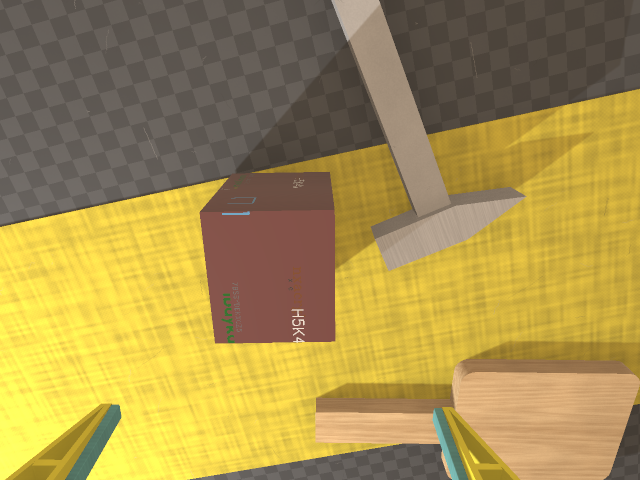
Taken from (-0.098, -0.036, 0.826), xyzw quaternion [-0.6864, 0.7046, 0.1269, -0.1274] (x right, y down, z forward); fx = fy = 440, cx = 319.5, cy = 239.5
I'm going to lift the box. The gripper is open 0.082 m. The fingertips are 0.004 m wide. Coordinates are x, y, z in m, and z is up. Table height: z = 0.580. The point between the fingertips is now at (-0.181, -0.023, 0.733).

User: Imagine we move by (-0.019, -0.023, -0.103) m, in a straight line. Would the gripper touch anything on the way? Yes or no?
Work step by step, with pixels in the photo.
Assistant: Path of the gripper's tip: (277, 411) to (343, 292)
Height above the table: 0.153 m to 0.050 m
After 0.083 m, a finger hits the box at (238, 310).
Answer: Yes

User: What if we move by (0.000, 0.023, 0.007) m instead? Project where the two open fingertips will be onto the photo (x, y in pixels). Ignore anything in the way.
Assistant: (17, 431) and (346, 434)
